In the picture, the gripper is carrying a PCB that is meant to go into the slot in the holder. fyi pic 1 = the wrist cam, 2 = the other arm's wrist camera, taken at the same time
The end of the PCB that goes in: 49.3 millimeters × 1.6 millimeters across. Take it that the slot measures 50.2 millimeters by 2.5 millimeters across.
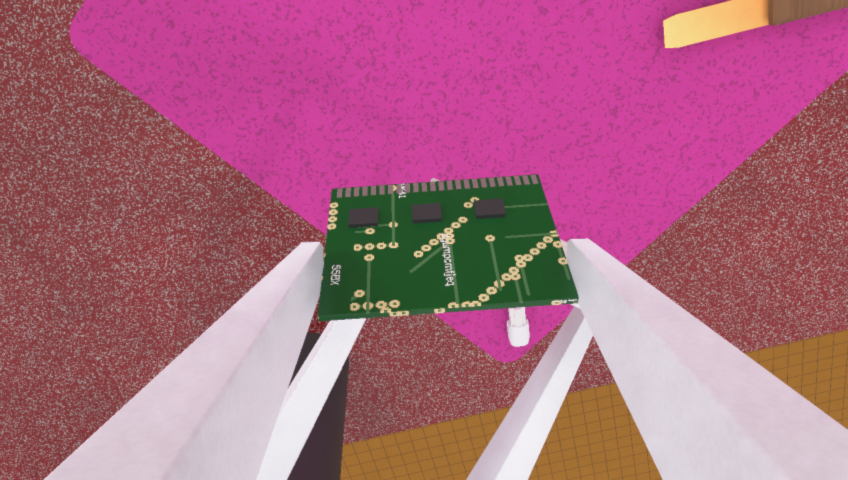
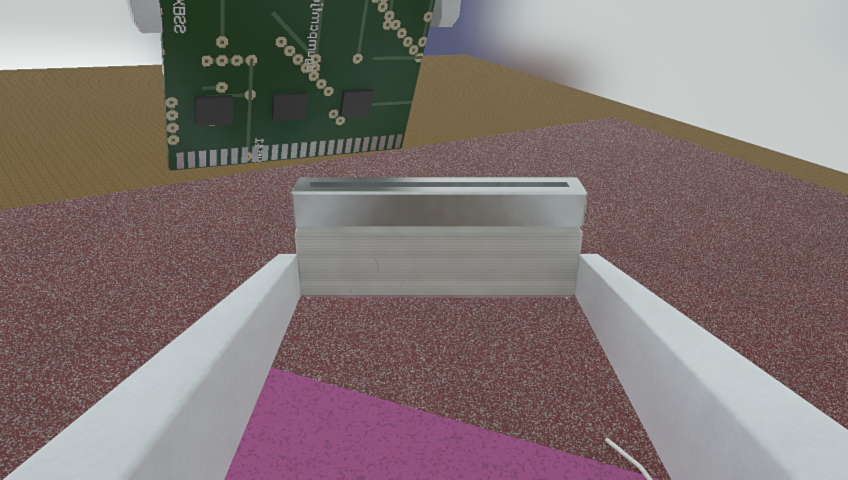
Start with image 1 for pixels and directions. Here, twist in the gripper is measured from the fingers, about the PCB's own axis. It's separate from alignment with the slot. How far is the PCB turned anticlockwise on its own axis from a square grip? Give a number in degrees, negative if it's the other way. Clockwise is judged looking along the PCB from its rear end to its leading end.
2
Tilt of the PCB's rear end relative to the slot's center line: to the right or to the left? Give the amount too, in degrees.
3° right
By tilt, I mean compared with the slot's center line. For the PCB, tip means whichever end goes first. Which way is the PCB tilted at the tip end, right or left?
Left
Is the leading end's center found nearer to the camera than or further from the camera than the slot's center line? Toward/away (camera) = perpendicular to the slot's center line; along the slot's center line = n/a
nearer
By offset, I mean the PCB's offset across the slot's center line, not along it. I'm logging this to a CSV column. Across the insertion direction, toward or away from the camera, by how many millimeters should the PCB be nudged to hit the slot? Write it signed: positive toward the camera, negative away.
-25
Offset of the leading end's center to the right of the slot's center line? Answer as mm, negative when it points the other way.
-19
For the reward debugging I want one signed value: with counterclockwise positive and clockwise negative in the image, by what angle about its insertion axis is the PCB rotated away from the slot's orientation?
29°
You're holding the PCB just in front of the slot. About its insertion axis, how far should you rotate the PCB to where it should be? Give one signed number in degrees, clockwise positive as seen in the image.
+29°
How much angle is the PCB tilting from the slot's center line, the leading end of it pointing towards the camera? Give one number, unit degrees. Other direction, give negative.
18
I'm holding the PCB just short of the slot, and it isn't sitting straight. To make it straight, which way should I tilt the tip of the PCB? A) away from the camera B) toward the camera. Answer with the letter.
A
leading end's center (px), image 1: [435, 183]
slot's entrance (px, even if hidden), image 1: [521, 265]
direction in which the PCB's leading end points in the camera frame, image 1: [-0.05, -0.65, 0.76]
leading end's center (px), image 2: [294, 157]
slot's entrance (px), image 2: [438, 184]
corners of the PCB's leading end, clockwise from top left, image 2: [170, 166], [396, 145], [399, 149], [172, 171]
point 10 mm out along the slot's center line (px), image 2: [439, 134]
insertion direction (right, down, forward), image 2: [0.00, 0.90, 0.44]
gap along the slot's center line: 2 mm
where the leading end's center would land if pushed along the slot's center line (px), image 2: [295, 166]
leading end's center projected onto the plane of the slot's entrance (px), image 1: [435, 180]
